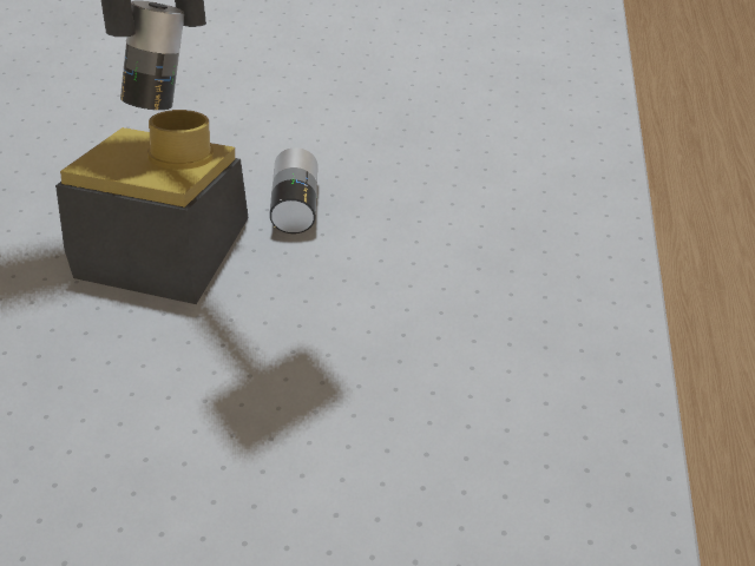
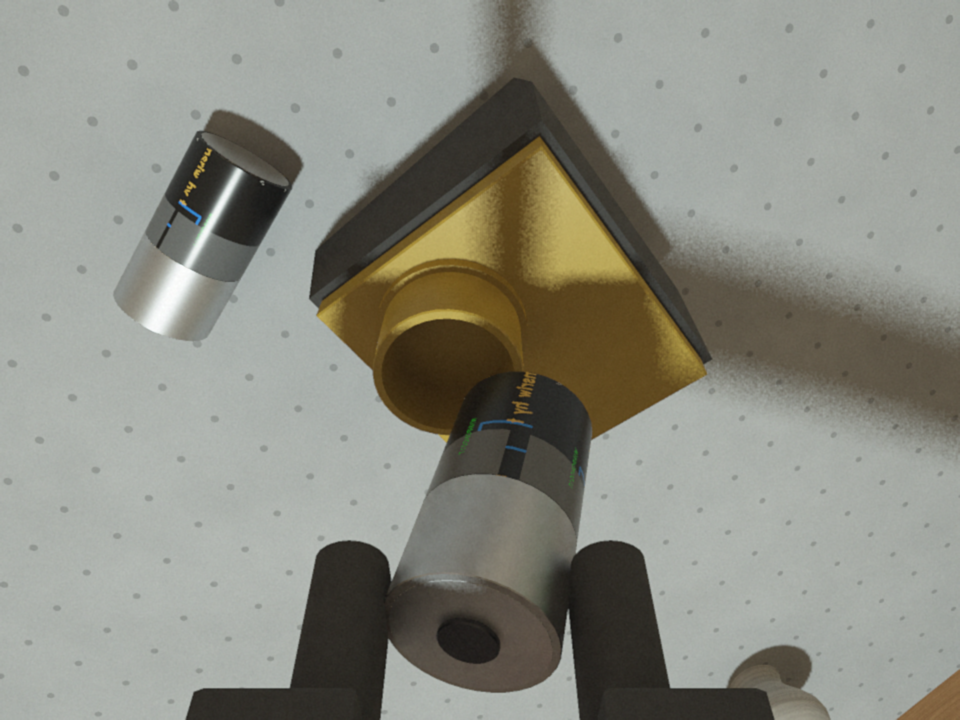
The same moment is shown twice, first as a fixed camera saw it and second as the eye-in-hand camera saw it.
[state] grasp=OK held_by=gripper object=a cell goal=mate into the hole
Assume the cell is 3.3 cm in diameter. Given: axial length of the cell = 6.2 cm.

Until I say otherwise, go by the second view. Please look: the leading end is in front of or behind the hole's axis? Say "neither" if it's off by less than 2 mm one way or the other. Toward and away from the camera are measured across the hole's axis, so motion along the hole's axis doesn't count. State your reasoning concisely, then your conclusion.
The second view: leading end at [524, 426], hole at [448, 376]
The first view: leading end at [146, 102], hole at [179, 120]
Let g be the gap along the axis, d the offset away from the second view's camera, and s the offset to the right in the second view
s ≈ 19.5 mm
In the second view it looks 10.6 mm out along the axis: 0.56 g + 0.83 d - 0.08 s = 10.6
In the first view it looks 11.6 mm out along the axis: 0.93 g + 0.34 d - 0.16 s = 11.6
Solving: g = 13.9 mm, d = 5.3 mm
Answer: Behind
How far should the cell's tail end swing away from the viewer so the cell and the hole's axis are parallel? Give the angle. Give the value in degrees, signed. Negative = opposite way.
-1
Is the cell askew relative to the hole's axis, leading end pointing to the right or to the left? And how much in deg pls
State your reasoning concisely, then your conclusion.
Leading end at [524, 426]
50 mm back along its center line: [482, 588]
If it were straight, that would be at [537, 589]
The difference has a component of 54.6 px to the left
At about 5.3 px/mm, that's 54.6 / 5.3 = 10.3 mm
Its tail end leans asin(10.3 / 50) = 12° that way, so its leading end points to the right
Answer: 12 deg right
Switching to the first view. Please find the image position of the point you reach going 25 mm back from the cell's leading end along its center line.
[151, 64]
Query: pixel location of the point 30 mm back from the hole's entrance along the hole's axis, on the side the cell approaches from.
[176, 76]
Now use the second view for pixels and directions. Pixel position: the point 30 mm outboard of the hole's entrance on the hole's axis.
[442, 451]
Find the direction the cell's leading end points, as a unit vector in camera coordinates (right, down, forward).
[0.21, -0.54, 0.81]
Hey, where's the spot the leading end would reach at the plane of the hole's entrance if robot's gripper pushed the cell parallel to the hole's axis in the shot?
[522, 393]
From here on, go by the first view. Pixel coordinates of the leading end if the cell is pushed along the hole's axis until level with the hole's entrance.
[148, 122]
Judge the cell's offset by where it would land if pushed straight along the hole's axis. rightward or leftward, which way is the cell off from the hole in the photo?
leftward
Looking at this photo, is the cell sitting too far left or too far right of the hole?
It's sitting too far left.
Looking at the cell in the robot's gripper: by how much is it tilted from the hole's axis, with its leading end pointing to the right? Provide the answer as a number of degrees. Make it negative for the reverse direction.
-10
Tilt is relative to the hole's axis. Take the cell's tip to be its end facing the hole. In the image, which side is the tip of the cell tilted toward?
Left
